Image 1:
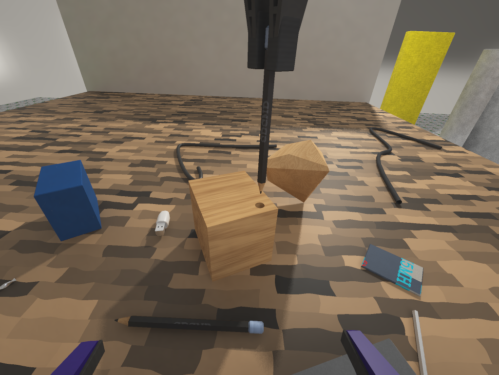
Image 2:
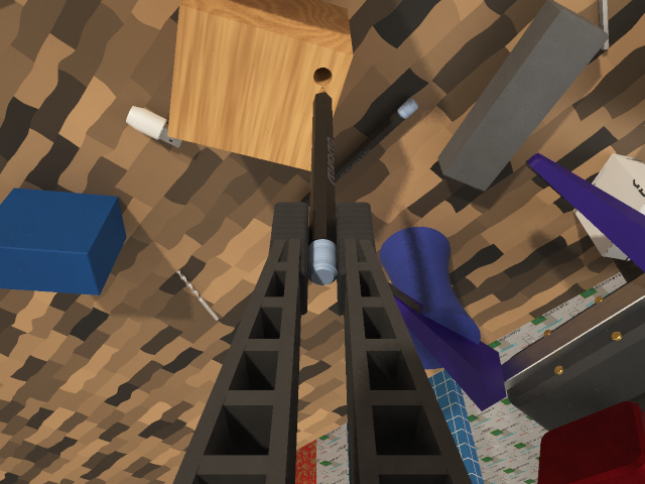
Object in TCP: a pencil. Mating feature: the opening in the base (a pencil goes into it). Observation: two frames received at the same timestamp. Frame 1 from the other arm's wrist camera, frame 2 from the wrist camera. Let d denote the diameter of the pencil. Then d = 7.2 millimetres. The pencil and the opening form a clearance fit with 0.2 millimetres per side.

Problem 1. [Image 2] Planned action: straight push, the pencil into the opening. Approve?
Yes. It's lined up and straight, so push it straight in.
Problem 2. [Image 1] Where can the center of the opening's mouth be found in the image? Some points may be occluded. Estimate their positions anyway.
(259, 205)
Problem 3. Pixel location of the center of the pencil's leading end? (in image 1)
(260, 193)
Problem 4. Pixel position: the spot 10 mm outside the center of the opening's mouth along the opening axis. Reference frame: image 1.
(260, 194)
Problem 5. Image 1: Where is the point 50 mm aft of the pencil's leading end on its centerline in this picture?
(265, 129)
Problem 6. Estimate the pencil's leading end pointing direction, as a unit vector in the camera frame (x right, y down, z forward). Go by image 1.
[-0.03, 0.84, 0.53]
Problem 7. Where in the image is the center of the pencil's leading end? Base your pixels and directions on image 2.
(322, 87)
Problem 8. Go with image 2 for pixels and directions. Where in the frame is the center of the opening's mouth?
(322, 76)
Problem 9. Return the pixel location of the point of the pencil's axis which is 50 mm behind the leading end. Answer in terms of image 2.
(322, 155)
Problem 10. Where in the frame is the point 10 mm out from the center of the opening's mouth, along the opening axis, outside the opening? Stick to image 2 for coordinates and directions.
(322, 87)
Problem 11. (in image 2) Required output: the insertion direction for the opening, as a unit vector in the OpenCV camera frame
[0.00, -0.66, 0.75]
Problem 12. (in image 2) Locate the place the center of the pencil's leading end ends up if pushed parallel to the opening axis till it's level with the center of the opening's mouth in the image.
(322, 76)
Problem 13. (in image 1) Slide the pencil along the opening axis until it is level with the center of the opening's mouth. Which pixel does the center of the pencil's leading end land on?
(259, 205)
